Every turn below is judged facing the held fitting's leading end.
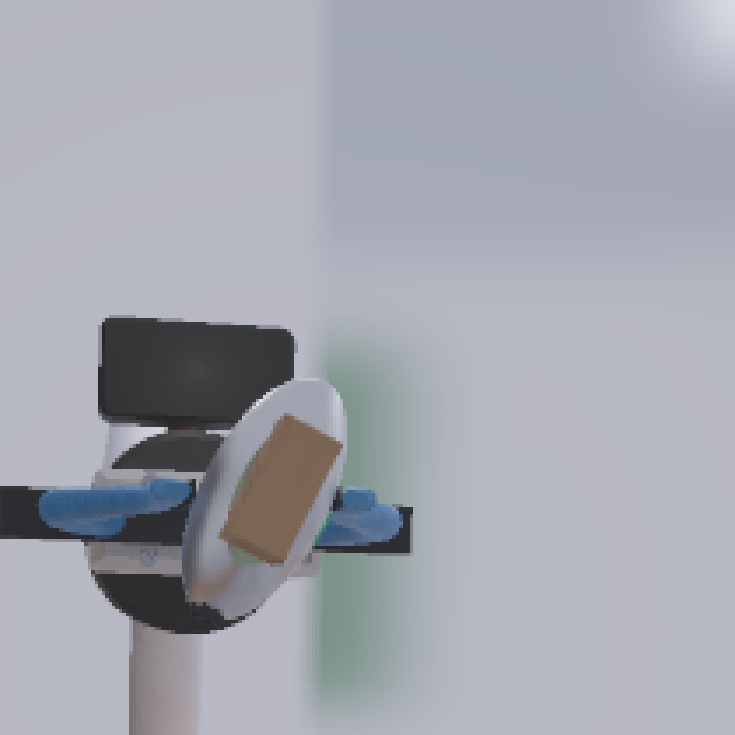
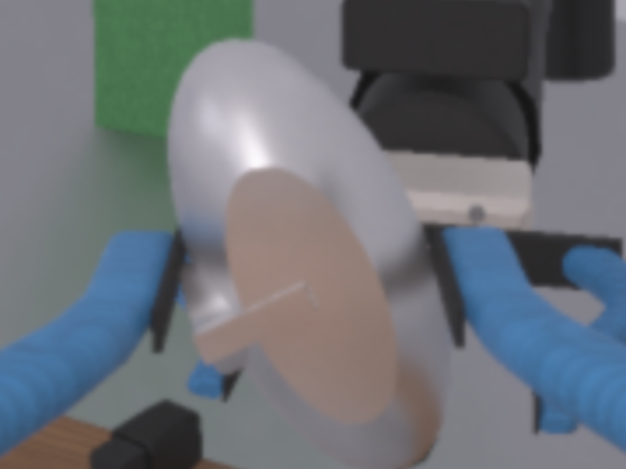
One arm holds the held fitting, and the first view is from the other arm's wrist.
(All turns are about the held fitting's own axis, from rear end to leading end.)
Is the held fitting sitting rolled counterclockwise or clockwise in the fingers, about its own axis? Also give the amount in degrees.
25 degrees clockwise
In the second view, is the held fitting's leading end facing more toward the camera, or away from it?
away
